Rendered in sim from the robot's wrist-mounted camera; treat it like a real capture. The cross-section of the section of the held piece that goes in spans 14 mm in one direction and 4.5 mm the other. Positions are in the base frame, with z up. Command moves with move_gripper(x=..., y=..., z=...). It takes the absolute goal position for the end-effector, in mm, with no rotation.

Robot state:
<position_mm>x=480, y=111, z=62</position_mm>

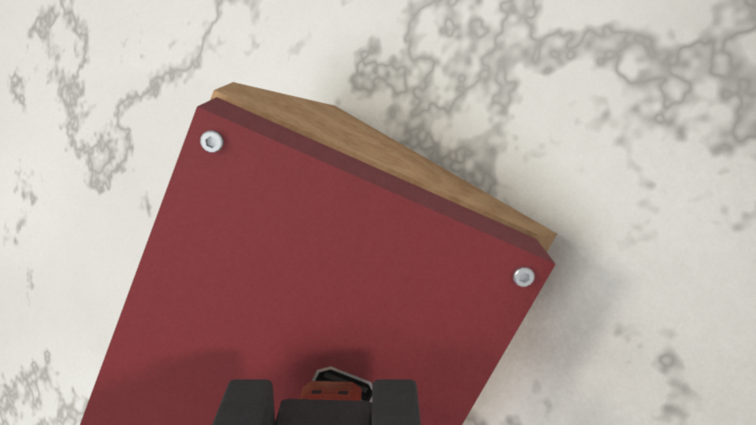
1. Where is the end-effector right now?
x=480, y=111, z=62
